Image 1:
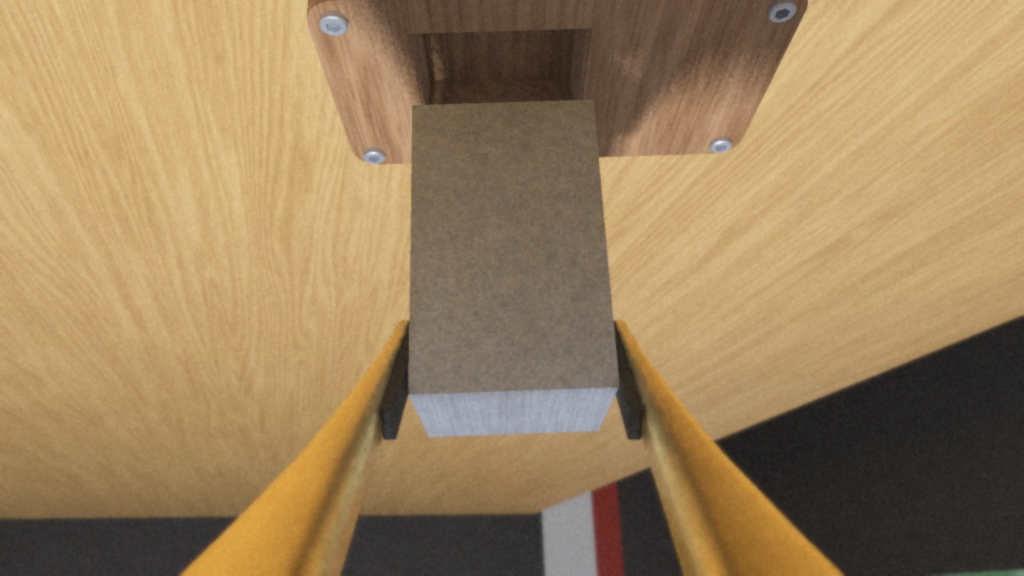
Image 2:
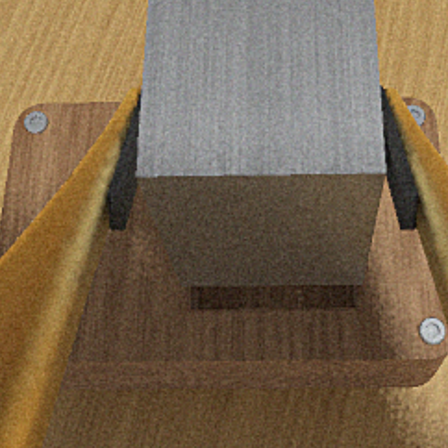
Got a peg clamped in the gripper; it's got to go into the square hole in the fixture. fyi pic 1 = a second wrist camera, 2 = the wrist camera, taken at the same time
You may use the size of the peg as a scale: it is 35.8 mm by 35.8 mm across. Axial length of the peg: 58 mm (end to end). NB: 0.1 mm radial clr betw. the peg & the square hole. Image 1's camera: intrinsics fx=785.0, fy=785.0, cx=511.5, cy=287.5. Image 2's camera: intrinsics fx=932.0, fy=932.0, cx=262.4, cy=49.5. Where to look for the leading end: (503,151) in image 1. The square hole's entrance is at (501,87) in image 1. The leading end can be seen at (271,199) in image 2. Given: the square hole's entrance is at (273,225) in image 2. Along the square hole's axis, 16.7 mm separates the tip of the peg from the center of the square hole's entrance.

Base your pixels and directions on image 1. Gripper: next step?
It's lined up and straight, so slide it straight in.
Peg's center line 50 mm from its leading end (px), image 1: (512,372)
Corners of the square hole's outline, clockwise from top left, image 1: (412,36), (587,31), (574,129), (429,134)
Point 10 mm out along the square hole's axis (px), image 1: (502,125)
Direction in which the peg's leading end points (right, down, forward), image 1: [-0.04, -0.93, 0.37]
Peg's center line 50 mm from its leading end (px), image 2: (262,89)
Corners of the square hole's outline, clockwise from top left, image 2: (195,152), (351,149), (358,306), (189,308)
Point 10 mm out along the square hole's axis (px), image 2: (272,210)
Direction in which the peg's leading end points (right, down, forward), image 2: [0.04, 0.49, 0.87]
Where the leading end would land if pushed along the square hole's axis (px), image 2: (273,225)
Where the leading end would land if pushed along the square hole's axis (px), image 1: (501,87)
